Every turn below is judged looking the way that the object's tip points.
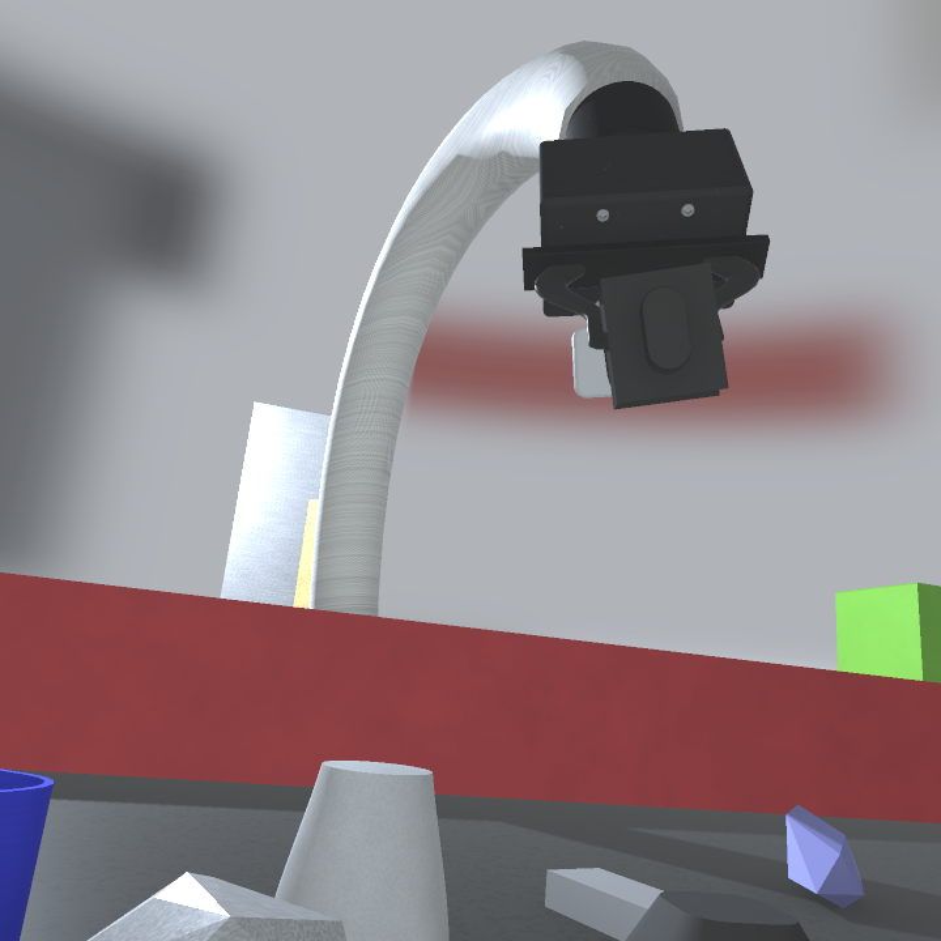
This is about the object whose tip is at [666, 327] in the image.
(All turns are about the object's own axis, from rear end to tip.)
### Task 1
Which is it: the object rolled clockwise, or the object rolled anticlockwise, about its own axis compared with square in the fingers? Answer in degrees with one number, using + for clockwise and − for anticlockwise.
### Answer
+5.8
